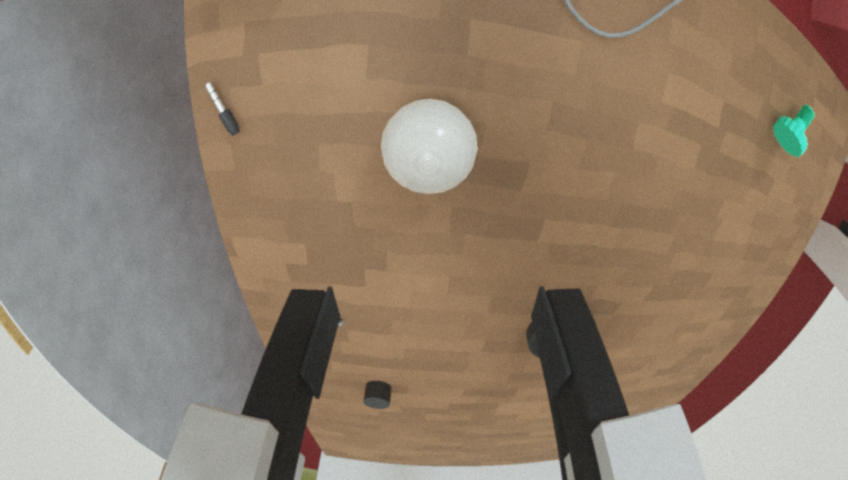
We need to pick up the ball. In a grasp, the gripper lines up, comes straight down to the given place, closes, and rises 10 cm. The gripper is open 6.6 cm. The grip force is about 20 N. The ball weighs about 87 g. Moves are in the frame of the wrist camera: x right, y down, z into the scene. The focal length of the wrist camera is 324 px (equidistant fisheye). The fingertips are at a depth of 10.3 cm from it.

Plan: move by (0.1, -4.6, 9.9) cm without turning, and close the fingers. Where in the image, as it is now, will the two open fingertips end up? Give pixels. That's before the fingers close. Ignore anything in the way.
(378, 199) and (483, 199)

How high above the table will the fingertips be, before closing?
6.5 cm

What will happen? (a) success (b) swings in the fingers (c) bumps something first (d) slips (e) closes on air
e
